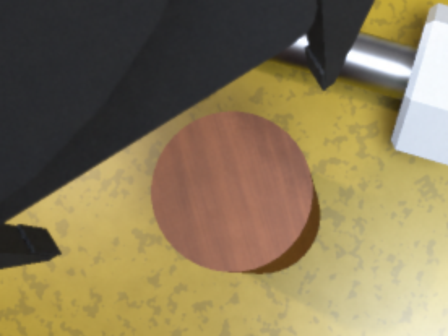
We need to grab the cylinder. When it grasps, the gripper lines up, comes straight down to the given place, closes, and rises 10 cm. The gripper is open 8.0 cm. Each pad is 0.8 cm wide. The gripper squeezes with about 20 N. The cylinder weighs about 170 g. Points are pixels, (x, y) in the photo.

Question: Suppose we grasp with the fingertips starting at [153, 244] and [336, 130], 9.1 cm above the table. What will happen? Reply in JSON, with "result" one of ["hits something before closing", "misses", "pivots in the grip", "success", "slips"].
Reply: {"result": "success"}
